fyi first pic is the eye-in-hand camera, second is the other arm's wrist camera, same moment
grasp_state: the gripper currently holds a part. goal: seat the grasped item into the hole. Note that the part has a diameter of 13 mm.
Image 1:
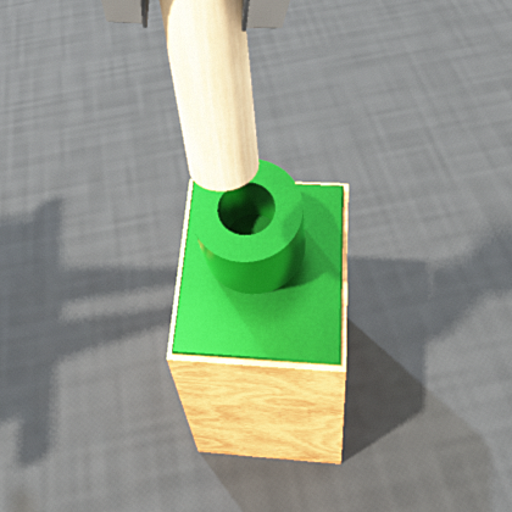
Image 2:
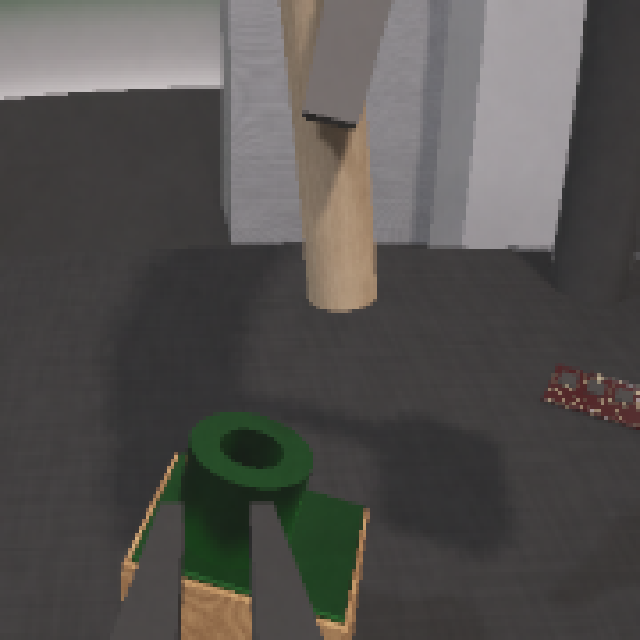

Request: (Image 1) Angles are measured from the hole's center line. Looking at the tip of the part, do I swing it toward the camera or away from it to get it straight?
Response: Away
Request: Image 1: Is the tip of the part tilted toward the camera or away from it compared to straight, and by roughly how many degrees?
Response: Toward the camera, 17°
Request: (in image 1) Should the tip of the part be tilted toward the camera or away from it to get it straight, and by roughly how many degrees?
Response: Away from the camera, 17°
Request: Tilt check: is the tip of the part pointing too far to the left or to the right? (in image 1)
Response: left
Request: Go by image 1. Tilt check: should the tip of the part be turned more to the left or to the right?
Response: right
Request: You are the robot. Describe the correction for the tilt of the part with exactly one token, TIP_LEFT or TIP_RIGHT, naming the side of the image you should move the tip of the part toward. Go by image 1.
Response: TIP_RIGHT
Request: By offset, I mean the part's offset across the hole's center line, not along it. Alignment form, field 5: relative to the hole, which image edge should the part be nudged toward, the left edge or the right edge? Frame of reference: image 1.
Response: Right edge
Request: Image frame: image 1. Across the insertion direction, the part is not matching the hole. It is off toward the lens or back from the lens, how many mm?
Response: Toward the lens, 9.1 mm.
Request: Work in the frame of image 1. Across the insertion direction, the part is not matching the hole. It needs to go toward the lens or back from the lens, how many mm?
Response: Back from the lens, 9.1 mm.
